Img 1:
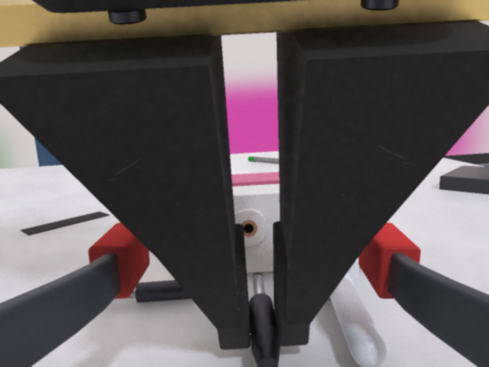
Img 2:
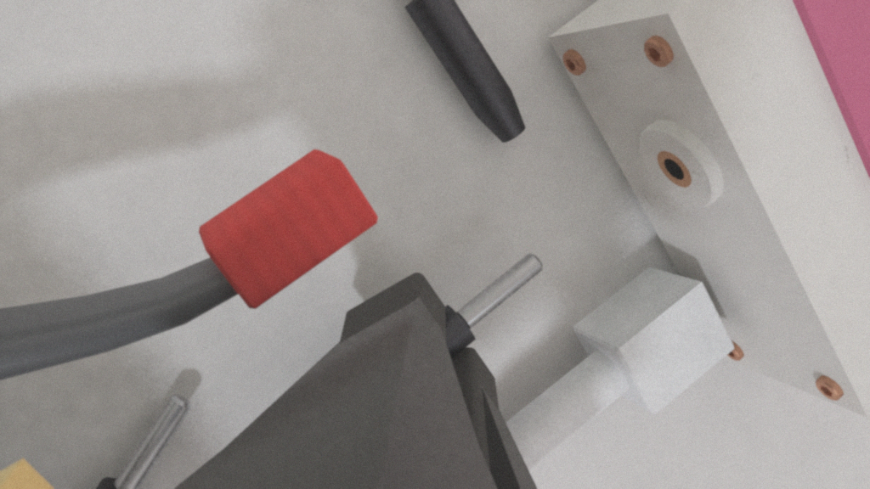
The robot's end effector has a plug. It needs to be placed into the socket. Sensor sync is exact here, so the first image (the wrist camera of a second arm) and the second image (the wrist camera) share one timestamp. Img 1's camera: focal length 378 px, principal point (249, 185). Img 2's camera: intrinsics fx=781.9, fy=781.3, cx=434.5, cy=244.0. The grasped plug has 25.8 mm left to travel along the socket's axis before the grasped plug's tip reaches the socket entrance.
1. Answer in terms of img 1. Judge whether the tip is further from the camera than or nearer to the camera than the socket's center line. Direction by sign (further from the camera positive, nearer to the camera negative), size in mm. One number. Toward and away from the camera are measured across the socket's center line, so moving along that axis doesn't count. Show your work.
Img 1: tip at (257, 278), socket at (248, 228)
Img 2: tip at (537, 259), socket at (674, 169)
Let g be the gap along the axis, d the offset away from img 1's camera, and s the offset to the right in img 1
s ≈ 2.4 mm
In img 1 it looks 19.0 mm out along the axis: 0.31 g + 0.95 d - 0.02 s = 19.0
In img 2 it looks 28.3 mm out along the axis: 0.89 g + 0.42 d + 0.2 s = 28.3
Solving: g = 25.8 mm, d = 11.6 mm
Answer: +11.6

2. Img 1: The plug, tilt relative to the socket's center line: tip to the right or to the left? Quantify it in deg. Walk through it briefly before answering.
Tip at (257, 278)
30 mm back along its center line: (263, 325)
If it were straight, that would be at (261, 322)
The difference has a component of 1.7 px to the right
At about 3.33 px/mm, that's 1.7 / 3.33 = 0.5 mm
Its tail end leans asin(0.5 / 30) = 1° that way, so its tip points to the left
Answer: 1° left

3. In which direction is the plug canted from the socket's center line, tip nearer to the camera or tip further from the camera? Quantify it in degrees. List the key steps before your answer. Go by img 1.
Tip at (257, 278)
30 mm back along its center line: (263, 325)
If it were straight, that would be at (261, 322)
The difference has a component of 2.6 px further from the camera
At about 3.03 px/mm, that's 2.6 / 3.03 = 0.9 mm
Its tail end leans asin(0.9 / 30) = 2° that way, so its tip points nearer to the camera
Answer: 2° nearer
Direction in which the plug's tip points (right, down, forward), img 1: [-0.03, -0.22, 0.97]
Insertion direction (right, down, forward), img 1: [-0.02, -0.20, 0.98]
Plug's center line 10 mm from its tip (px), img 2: (495, 294)
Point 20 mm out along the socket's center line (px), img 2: (588, 238)
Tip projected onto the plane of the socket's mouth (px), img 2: (640, 176)
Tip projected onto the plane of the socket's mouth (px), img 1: (255, 253)

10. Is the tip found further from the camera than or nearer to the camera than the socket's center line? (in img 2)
Further

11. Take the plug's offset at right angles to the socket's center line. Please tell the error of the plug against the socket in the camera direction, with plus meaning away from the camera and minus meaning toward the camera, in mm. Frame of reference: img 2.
+11.6 mm
